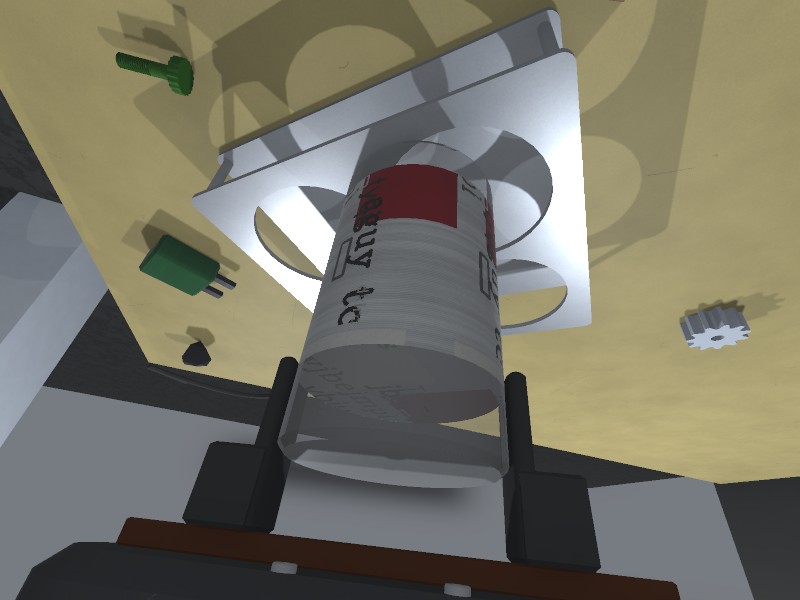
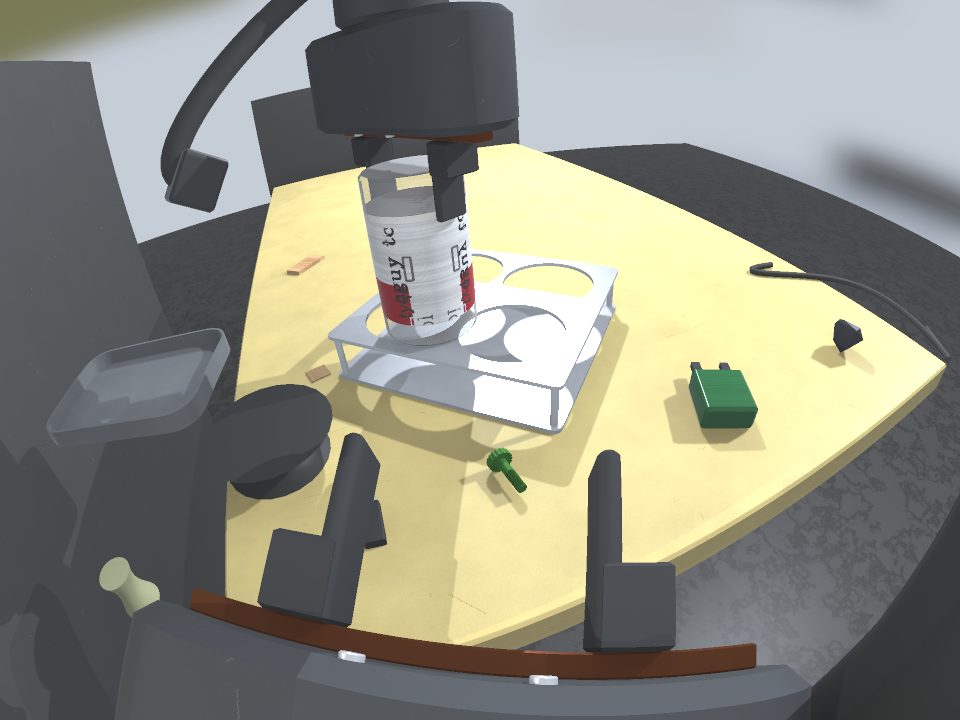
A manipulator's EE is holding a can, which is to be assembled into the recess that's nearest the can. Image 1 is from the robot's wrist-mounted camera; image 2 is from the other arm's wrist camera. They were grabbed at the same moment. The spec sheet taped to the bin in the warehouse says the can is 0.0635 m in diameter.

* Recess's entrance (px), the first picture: (466, 203)
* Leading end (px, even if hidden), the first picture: (419, 203)
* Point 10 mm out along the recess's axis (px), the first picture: (466, 219)
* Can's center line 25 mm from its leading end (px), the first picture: (414, 244)
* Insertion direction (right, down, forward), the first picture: [0.10, -0.82, 0.56]
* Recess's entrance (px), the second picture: (413, 313)
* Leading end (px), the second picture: (431, 321)
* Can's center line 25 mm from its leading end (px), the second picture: (427, 290)
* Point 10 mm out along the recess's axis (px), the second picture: (411, 301)
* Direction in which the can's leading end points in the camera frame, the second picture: [0.08, 0.81, 0.58]
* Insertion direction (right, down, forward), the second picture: [0.07, 0.81, 0.58]
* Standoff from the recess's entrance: 0.3 mm
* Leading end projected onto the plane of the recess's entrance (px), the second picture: (431, 322)
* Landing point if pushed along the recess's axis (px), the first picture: (419, 203)
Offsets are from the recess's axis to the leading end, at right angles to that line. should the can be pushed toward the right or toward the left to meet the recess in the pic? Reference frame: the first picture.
toward the right
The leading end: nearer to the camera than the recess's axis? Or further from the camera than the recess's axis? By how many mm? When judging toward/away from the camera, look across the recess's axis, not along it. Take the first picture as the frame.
0.4 mm further
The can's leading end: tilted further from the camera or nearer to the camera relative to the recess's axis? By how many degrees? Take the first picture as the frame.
0°
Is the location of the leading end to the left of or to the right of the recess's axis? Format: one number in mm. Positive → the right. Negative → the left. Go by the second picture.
11.8
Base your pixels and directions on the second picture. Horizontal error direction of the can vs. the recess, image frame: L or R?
R
